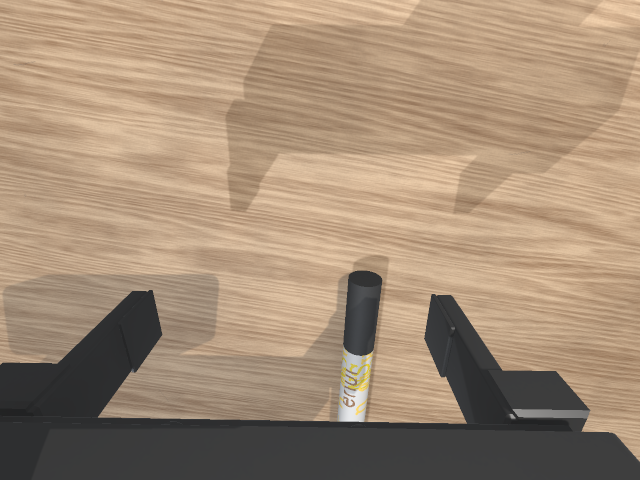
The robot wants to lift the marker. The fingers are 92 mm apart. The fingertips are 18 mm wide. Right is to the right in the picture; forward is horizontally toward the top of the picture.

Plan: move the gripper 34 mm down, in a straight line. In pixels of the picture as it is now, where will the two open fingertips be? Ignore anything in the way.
(194, 267) and (404, 270)

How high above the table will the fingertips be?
19 mm

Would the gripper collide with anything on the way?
No.

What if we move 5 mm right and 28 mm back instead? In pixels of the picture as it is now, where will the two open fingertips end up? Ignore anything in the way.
(184, 375) and (429, 379)

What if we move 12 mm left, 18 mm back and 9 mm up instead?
(121, 372) and (393, 376)

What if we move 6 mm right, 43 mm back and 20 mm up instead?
(171, 454) and (444, 459)

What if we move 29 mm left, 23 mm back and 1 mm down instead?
(92, 362) and (339, 366)

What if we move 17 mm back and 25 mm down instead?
(193, 312) and (405, 315)

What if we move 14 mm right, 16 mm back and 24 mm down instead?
(224, 312) and (439, 315)

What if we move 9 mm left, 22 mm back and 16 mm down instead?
(164, 334) and (386, 337)
